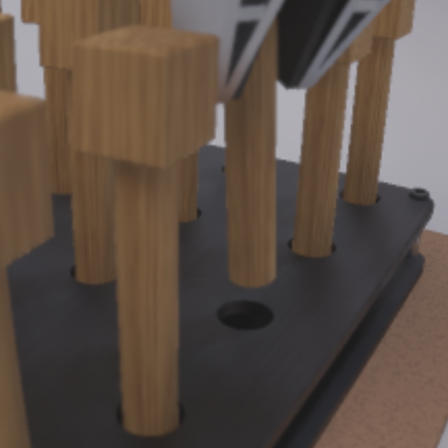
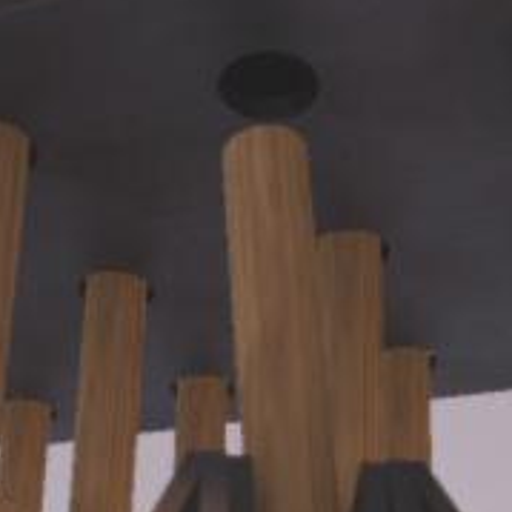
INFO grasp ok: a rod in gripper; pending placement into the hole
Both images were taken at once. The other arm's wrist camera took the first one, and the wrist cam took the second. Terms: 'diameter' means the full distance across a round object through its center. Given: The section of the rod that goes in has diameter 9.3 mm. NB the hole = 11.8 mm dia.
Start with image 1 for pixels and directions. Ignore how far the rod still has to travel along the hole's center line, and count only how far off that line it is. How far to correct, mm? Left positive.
1 mm

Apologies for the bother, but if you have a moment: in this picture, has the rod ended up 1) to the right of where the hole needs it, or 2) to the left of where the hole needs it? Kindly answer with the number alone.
1

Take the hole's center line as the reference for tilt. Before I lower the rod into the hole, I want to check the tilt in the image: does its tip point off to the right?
Yes

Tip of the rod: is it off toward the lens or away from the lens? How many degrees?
Away from the lens, 4°

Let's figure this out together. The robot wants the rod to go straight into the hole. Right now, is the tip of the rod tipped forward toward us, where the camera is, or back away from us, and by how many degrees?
Back away from us, 4 degrees.
